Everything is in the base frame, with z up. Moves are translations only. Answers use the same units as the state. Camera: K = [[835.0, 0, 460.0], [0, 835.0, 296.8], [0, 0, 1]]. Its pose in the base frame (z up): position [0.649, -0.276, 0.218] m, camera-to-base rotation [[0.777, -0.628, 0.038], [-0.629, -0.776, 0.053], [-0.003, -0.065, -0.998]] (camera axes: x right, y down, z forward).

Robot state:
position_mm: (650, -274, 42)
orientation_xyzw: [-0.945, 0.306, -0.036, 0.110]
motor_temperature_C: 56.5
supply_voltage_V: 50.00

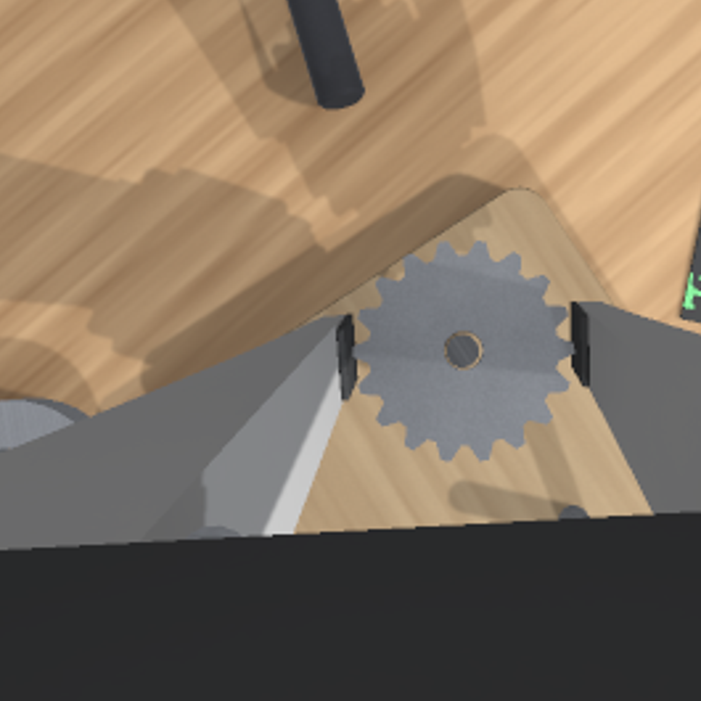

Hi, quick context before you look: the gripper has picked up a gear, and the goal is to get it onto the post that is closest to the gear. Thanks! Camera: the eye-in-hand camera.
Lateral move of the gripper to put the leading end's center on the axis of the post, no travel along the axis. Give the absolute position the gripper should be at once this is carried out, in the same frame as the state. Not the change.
(650, -274, 42)
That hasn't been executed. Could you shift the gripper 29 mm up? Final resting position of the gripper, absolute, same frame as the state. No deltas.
(650, -274, 71)
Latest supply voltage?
50.00 V
